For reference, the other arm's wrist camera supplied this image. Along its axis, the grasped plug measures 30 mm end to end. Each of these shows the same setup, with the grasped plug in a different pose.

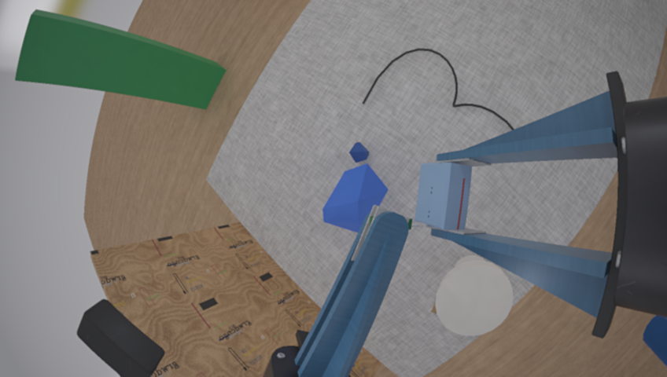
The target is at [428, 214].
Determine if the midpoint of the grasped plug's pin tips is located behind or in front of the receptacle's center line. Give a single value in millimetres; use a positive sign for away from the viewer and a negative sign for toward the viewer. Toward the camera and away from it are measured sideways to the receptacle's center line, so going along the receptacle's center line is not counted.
2.3
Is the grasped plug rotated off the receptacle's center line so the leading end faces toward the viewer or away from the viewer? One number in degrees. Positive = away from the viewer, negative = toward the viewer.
-2
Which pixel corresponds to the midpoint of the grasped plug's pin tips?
[419, 224]
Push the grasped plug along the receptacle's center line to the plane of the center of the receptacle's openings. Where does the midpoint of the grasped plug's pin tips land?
[425, 224]

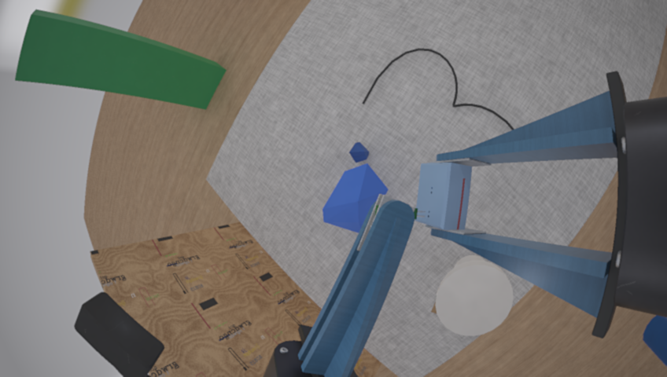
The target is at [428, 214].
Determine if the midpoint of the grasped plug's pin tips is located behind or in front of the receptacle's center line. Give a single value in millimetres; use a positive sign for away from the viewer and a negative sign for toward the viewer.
0.0
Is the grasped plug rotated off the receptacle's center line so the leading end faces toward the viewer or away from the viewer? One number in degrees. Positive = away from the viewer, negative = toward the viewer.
0
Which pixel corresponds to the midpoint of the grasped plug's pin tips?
[424, 214]
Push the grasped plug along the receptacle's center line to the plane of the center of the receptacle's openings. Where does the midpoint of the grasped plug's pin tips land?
[428, 214]

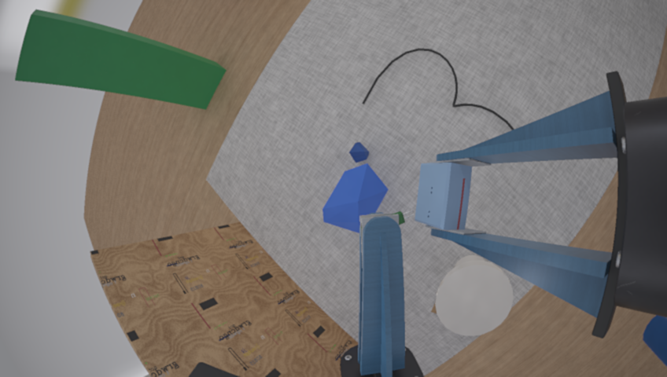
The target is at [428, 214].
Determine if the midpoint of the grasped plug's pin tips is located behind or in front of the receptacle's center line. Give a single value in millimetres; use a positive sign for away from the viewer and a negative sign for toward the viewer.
3.3
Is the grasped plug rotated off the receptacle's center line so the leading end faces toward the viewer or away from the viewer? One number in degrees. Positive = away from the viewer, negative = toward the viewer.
-17
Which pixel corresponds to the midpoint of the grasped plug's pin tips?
[412, 212]
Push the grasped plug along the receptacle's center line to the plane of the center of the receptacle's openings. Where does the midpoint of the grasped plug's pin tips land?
[425, 213]

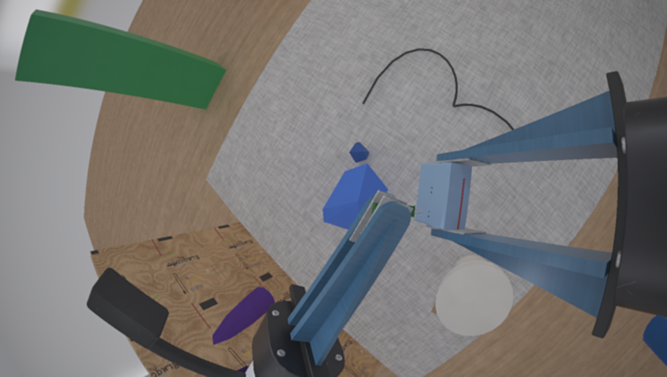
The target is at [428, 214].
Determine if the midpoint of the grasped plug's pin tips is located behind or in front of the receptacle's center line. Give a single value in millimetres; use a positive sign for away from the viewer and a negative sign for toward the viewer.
-0.1
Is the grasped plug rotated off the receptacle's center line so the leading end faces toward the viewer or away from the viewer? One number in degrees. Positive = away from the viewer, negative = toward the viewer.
-2
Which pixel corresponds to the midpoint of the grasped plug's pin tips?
[422, 211]
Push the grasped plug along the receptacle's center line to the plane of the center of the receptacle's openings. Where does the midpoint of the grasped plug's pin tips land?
[428, 212]

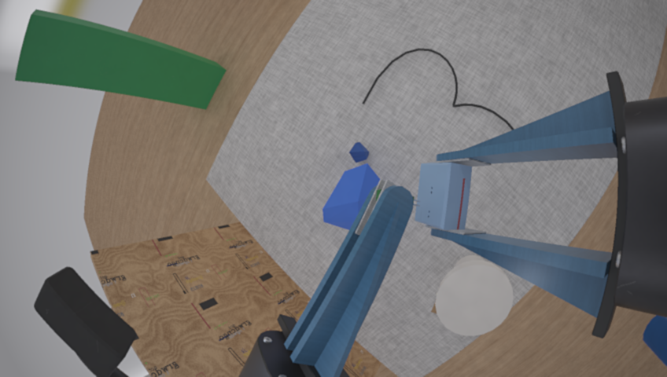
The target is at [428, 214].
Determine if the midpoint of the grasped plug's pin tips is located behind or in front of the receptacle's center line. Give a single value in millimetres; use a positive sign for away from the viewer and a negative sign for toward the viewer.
6.0
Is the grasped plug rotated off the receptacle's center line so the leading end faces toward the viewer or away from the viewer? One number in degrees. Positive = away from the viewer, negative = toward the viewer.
10
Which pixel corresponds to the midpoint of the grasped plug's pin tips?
[419, 203]
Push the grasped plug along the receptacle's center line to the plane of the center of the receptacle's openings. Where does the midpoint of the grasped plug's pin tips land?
[423, 203]

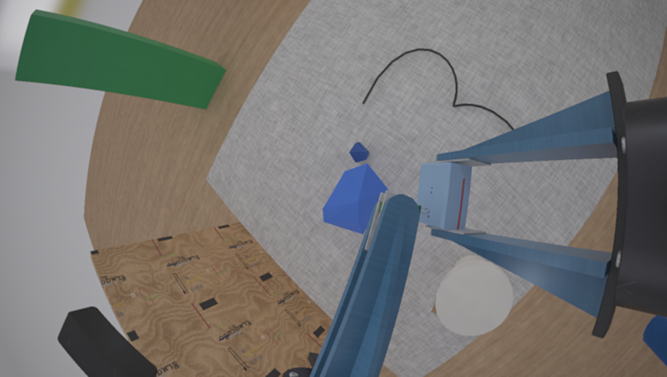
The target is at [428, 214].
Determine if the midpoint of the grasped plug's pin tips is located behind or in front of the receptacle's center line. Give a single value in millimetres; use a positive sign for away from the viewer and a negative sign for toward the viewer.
-0.2
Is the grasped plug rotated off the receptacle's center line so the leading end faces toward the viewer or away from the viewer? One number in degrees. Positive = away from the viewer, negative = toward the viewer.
0
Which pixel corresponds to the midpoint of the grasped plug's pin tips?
[428, 211]
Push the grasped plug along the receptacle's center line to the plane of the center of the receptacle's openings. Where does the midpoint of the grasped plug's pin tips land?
[428, 211]
